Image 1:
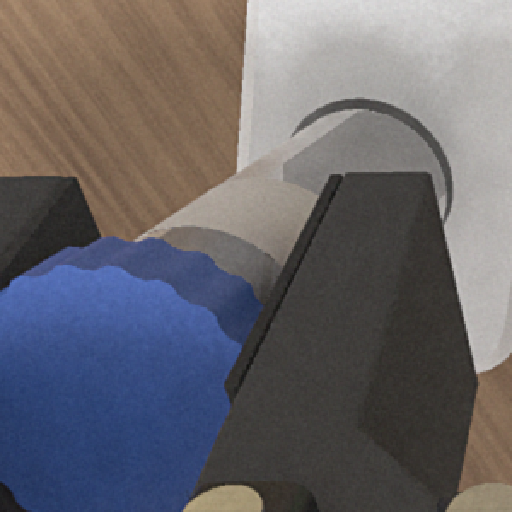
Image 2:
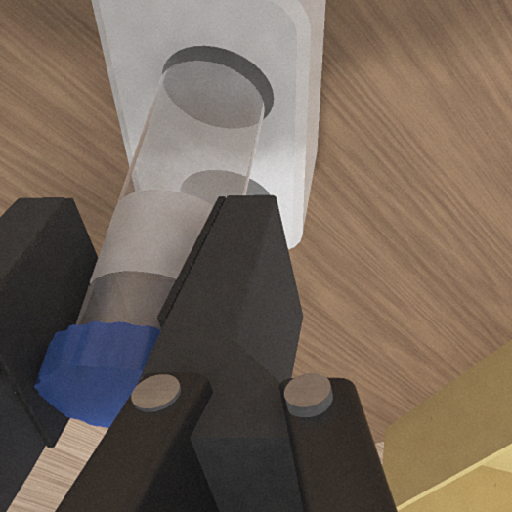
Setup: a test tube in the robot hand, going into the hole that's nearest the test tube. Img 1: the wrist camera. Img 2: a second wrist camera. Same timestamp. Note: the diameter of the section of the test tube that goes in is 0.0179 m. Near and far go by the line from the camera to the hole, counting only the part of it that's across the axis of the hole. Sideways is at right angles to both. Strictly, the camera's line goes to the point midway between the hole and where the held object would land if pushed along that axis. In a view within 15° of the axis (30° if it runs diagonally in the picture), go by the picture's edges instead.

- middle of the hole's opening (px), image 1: (368,181)
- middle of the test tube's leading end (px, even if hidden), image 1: (368,186)
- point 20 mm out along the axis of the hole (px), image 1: (306,241)
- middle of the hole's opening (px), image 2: (218,89)
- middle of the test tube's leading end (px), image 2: (213,96)
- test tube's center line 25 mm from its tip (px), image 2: (182,207)
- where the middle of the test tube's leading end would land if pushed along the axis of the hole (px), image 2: (215,89)
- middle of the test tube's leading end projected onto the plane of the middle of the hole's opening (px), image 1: (373,181)
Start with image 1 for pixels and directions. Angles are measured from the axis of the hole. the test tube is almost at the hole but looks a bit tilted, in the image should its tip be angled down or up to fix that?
its tip should be angled up.
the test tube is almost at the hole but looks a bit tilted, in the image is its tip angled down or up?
its tip is angled down.
